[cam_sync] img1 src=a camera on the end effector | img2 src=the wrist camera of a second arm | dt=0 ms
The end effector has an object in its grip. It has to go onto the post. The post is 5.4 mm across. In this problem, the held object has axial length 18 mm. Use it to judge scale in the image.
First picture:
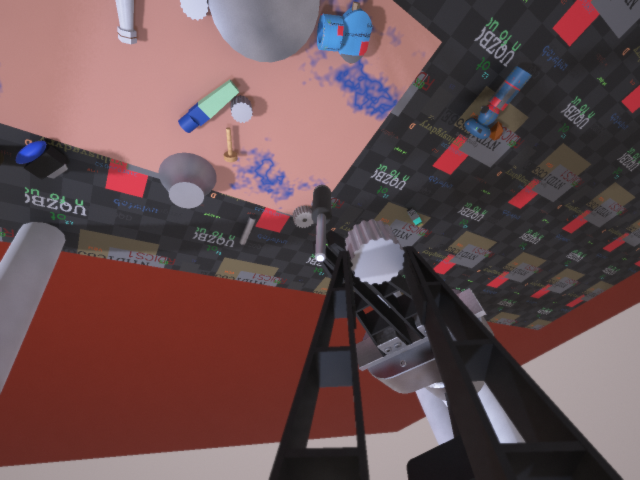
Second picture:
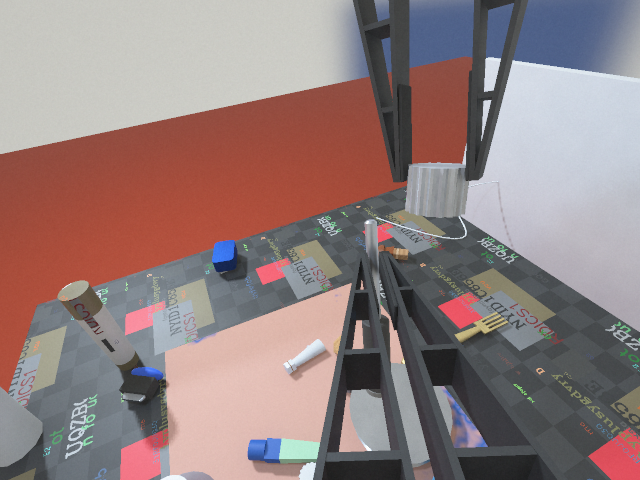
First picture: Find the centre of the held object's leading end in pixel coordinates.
(369, 241)

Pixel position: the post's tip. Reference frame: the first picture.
(320, 258)

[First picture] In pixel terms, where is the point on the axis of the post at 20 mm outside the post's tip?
(319, 282)

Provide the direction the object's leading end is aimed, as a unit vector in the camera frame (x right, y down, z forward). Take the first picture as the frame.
[-0.06, -0.49, 0.87]

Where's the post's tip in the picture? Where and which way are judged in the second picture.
(370, 220)

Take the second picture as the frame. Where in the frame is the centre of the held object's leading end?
(434, 210)

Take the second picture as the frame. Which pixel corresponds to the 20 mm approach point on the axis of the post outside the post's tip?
(368, 173)

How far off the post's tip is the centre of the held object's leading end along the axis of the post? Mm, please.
2.9 mm

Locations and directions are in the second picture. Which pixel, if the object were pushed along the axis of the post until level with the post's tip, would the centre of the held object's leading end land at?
(434, 217)

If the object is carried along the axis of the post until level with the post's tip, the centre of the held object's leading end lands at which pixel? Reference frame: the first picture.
(368, 238)

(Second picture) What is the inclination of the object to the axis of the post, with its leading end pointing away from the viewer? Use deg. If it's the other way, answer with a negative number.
1.3

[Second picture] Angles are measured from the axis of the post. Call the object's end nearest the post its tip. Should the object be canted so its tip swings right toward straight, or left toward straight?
Right

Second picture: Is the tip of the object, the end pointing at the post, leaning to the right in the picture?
No
